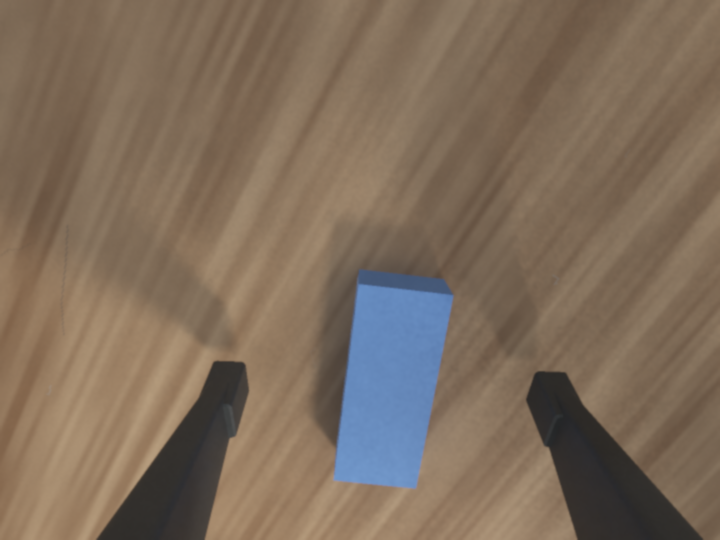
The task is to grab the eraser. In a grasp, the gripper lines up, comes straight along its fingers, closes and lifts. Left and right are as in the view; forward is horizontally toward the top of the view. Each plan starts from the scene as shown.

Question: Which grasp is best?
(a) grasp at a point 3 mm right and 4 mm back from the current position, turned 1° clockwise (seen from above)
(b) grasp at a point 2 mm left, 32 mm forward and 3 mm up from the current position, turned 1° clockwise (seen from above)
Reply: (a)
